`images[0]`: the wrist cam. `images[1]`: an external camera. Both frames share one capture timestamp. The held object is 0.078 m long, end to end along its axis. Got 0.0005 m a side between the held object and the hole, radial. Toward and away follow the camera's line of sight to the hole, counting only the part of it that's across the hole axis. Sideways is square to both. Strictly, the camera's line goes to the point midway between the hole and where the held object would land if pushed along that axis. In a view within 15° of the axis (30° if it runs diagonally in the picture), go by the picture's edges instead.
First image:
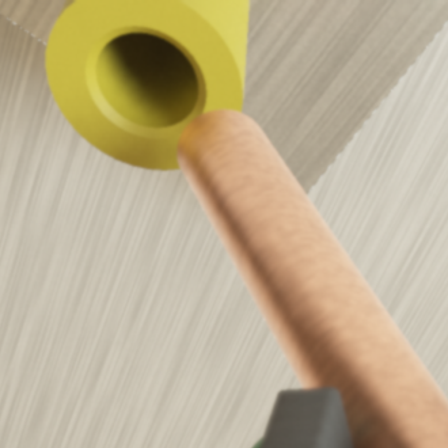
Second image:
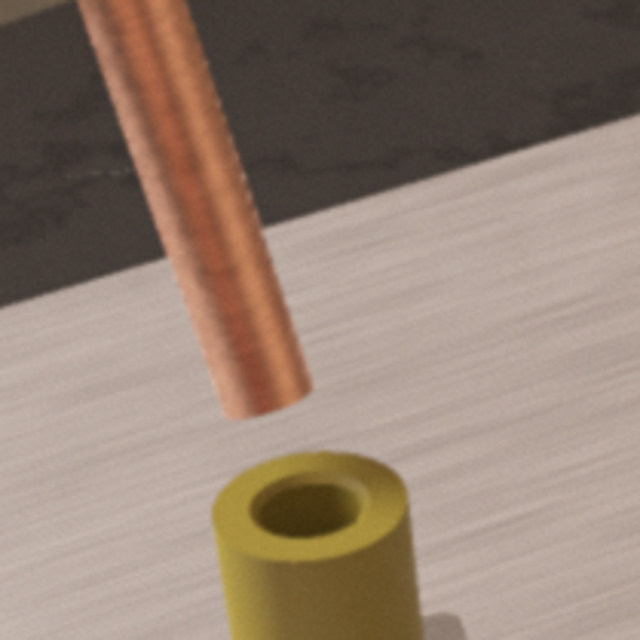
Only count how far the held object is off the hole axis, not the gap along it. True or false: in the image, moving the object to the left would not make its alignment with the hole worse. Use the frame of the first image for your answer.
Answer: True
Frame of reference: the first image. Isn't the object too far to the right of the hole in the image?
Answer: Yes
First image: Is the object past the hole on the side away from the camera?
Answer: Yes
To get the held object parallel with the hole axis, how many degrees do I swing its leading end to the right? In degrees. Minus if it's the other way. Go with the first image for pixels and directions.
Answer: 17.7
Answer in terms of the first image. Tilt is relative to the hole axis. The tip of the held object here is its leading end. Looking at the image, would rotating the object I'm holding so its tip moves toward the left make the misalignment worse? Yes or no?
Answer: Yes
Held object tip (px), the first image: [223, 152]
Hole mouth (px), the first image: [147, 84]
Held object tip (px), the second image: [269, 399]
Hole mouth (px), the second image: [309, 504]
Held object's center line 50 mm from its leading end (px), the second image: [137, 17]
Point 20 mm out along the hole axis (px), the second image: [290, 367]
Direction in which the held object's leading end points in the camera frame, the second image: [0.29, 0.86, 0.42]
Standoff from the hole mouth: 9.6 mm
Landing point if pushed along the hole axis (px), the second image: [278, 463]
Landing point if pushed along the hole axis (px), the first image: [225, 123]
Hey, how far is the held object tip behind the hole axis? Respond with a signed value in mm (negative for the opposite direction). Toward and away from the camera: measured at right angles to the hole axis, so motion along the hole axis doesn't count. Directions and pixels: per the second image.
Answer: 10.6
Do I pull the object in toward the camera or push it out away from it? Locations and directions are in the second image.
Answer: Pull it in toward the camera, 10.6 mm.
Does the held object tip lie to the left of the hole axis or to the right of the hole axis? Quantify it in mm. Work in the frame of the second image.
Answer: Left, 3.2 mm
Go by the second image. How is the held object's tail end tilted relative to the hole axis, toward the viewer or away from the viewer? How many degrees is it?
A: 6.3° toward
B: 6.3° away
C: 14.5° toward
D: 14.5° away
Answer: D
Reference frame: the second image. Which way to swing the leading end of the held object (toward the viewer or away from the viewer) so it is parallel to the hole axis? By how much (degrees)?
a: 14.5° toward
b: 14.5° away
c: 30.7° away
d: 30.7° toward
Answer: b
